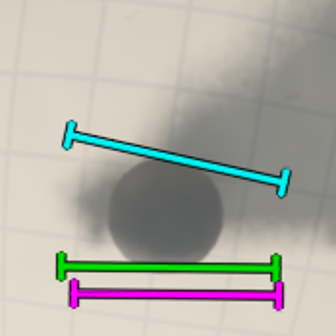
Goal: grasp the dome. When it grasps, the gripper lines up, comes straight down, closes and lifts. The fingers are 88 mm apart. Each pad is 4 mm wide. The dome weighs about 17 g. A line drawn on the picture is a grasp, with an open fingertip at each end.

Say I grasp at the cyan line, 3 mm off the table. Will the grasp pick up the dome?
No.
